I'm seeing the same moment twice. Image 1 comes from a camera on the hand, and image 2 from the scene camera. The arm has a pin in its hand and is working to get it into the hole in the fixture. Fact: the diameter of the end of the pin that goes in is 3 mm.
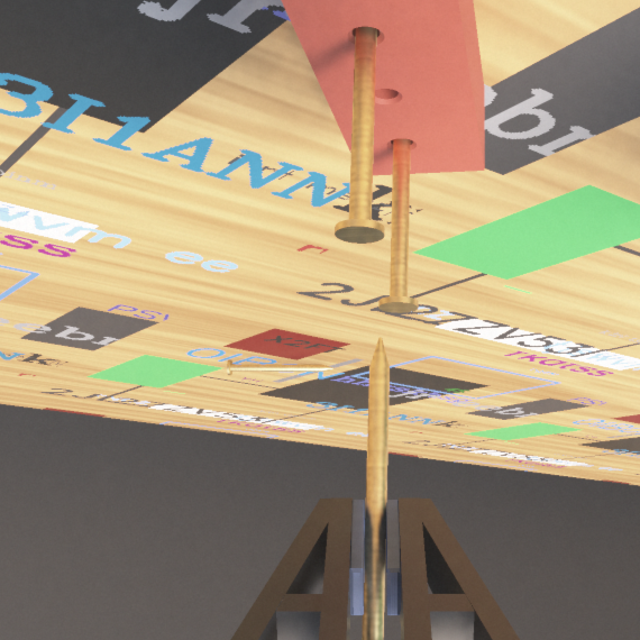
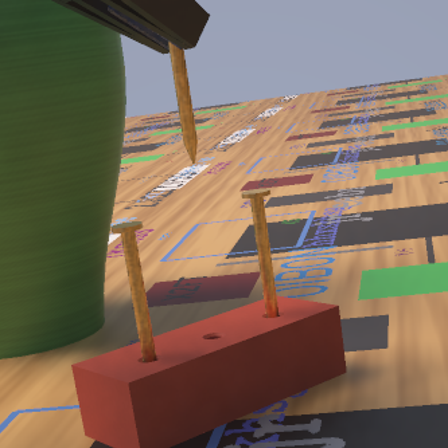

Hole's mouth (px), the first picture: [385, 96]
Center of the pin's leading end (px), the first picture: [380, 337]
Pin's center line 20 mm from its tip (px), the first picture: [376, 474]
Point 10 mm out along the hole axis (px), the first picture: [384, 156]
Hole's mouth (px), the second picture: [213, 335]
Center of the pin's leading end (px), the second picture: [193, 163]
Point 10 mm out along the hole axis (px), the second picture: [207, 292]
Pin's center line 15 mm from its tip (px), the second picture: [183, 92]
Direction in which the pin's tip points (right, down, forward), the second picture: [0.14, 0.95, 0.27]
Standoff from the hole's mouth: 38.2 mm
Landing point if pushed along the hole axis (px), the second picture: [220, 333]
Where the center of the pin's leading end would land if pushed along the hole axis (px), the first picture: [386, 101]
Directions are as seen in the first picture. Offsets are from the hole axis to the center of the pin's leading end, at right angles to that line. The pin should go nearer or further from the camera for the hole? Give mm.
Nearer, 1.6 mm.
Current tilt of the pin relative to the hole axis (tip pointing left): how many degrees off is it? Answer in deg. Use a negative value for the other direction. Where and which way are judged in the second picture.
0
